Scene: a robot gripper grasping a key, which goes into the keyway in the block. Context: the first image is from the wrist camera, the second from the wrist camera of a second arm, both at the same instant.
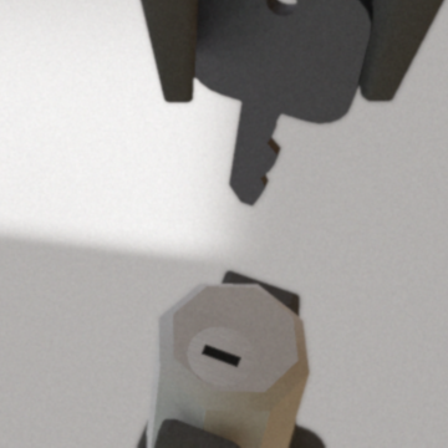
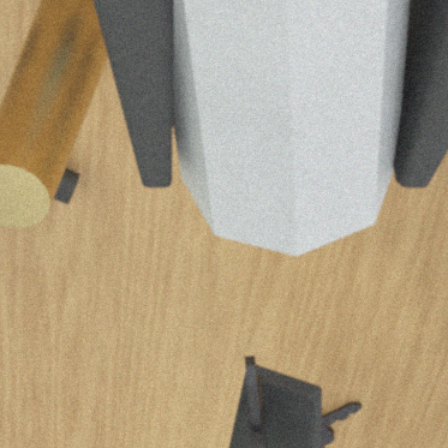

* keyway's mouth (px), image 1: [221, 355]
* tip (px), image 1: [248, 200]
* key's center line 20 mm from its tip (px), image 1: [265, 106]
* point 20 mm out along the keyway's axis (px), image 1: [232, 292]
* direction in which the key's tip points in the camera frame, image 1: [-0.05, 0.69, 0.72]
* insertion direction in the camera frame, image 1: [-0.05, 0.69, 0.72]
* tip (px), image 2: [249, 360]
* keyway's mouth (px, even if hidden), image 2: [255, 188]
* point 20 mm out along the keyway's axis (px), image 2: [261, 270]
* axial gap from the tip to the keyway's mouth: 48 mm
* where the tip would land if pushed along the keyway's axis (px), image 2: [231, 188]
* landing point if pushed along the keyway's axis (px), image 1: [217, 371]
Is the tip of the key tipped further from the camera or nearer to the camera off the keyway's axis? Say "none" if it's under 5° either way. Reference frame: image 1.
none
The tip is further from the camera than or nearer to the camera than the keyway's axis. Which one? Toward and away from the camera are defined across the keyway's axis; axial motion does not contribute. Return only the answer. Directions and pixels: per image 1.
nearer
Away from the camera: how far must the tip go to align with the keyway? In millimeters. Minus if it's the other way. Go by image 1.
+3
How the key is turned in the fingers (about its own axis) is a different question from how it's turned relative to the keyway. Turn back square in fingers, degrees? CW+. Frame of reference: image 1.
-22°
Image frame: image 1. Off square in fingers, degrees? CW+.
+22°
